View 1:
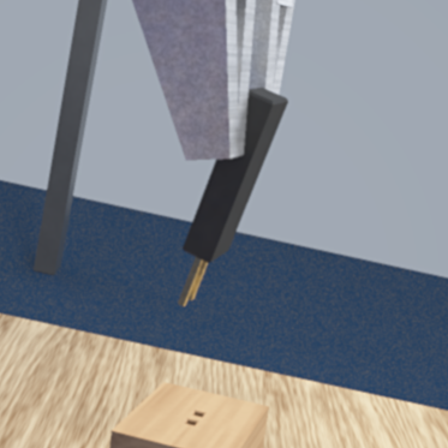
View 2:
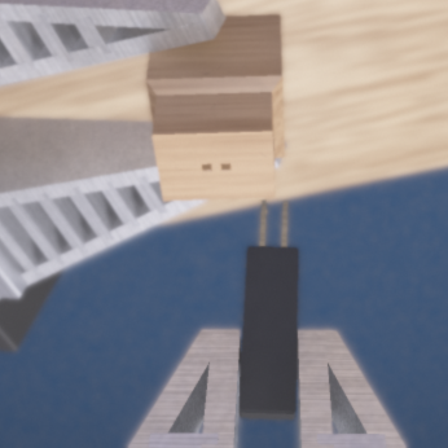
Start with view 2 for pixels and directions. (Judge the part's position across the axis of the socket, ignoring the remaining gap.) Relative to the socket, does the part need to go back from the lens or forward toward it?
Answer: Back from the lens, 5.4 mm.
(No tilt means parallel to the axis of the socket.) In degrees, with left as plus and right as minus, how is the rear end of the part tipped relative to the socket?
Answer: +2°
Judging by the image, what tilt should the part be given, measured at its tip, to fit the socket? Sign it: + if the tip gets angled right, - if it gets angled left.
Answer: -2°
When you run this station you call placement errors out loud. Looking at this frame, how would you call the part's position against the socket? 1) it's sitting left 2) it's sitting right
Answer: 2
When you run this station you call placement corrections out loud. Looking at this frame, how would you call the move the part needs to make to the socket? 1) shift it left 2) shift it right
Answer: 1
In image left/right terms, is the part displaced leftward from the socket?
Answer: No
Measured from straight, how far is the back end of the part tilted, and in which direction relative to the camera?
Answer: 16°, away from the camera
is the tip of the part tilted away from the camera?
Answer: no
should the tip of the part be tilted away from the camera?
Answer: yes
